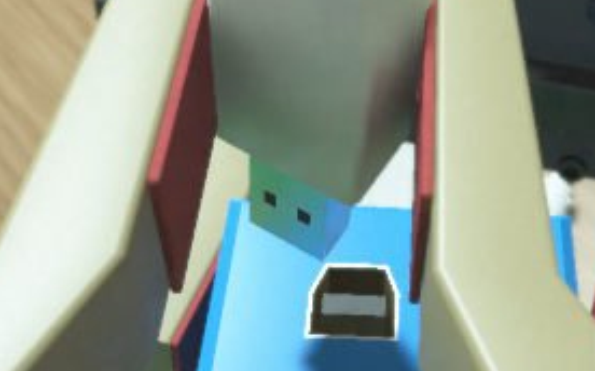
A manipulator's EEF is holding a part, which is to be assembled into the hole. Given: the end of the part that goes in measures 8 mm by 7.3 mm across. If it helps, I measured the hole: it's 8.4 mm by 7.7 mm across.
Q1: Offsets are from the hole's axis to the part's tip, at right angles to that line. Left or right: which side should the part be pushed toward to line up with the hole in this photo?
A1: right

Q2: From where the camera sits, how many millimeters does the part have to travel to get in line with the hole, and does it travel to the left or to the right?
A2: 5 mm, to the right

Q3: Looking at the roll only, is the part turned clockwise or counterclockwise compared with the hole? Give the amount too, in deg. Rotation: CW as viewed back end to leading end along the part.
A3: clockwise, 27°

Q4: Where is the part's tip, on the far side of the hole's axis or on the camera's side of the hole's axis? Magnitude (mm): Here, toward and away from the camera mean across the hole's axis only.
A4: far side, 3 mm

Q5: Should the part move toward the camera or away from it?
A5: toward

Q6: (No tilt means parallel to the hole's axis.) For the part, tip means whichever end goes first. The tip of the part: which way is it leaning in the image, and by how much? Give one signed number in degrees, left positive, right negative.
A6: 3°

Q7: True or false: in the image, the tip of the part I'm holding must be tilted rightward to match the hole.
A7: True

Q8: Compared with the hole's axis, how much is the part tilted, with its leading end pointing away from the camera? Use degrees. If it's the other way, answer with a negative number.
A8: 1

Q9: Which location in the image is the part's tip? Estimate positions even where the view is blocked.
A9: [307, 214]

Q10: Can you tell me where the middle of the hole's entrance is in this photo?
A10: [354, 300]

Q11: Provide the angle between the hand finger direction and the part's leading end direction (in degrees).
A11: 90°

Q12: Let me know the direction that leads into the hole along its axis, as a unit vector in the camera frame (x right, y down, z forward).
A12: [-0.10, 0.70, 0.71]

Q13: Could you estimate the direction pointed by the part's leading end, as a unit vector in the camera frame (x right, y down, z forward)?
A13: [-0.15, 0.69, 0.71]

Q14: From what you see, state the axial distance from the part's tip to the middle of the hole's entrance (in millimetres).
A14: 12 mm

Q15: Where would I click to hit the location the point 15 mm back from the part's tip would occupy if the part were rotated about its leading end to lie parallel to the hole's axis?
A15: [304, 111]
